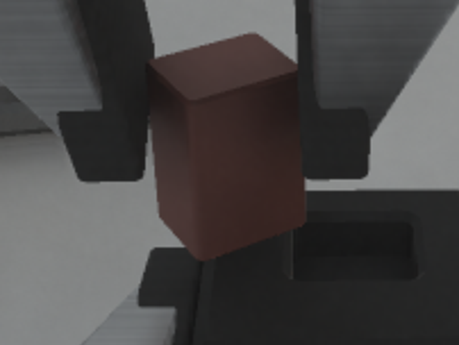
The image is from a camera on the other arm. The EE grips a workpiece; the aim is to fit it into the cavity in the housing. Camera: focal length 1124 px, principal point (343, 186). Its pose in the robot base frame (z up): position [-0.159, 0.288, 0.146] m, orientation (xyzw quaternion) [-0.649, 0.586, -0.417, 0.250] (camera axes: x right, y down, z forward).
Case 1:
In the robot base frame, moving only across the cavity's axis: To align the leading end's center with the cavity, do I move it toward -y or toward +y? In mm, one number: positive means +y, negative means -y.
-14.8
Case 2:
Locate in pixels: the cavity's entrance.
(354, 244)
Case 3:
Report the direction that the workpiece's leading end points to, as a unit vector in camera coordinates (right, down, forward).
[-0.01, 0.83, 0.56]
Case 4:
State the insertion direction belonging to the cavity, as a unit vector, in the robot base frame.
[0.01, -0.25, -0.97]
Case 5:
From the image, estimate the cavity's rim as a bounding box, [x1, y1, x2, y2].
[290, 214, 420, 276]
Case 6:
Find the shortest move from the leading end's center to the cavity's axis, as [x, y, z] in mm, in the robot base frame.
[0.6, -14.8, 3.8]
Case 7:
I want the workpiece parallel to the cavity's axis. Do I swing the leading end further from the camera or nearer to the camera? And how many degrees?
0°
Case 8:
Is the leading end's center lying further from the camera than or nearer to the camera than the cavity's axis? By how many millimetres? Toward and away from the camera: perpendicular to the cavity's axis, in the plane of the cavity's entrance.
0.3 mm nearer
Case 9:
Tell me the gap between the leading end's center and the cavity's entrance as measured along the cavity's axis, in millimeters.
4.4
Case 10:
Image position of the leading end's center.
(232, 220)
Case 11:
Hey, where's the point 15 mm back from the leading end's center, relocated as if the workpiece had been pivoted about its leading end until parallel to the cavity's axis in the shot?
(225, 117)
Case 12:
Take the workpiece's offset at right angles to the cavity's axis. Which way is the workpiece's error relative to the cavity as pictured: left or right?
Left
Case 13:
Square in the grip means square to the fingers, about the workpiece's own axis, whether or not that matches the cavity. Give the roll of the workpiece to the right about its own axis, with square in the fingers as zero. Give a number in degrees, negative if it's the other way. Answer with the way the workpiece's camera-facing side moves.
32
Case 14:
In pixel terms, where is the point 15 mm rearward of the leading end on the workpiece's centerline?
(226, 117)
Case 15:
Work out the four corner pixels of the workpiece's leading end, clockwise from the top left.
(160, 216), (260, 183), (304, 225), (201, 262)
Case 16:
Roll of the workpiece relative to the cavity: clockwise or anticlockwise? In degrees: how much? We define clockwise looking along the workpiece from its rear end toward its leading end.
32° anticlockwise
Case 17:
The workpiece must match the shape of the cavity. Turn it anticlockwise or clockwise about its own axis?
clockwise
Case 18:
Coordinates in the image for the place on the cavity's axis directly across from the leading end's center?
(354, 215)
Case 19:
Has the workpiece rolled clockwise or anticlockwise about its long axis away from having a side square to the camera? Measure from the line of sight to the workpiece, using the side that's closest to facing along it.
anticlockwise
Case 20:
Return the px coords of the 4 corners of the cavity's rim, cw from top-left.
(292, 216), (412, 214), (420, 274), (290, 276)
